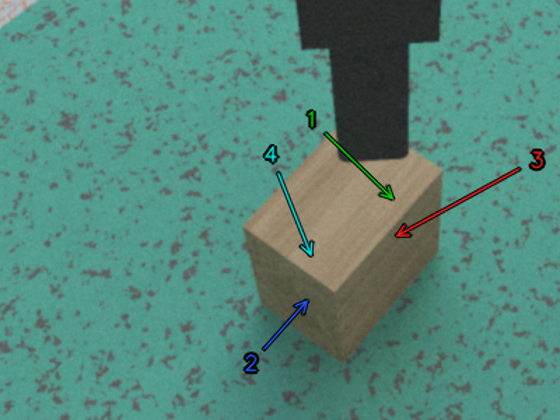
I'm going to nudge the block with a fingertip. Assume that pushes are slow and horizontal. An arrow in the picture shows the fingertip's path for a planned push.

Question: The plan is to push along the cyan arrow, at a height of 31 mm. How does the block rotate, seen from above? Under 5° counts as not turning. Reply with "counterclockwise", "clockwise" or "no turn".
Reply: counterclockwise
